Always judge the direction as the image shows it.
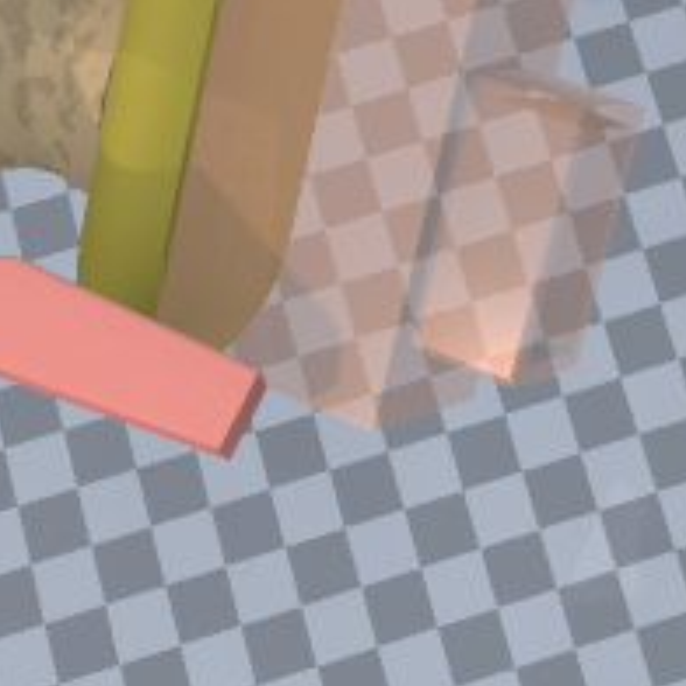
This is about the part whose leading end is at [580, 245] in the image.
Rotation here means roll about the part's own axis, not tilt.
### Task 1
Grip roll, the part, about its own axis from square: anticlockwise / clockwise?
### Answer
anticlockwise
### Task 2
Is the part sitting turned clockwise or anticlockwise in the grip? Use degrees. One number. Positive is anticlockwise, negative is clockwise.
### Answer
27.0
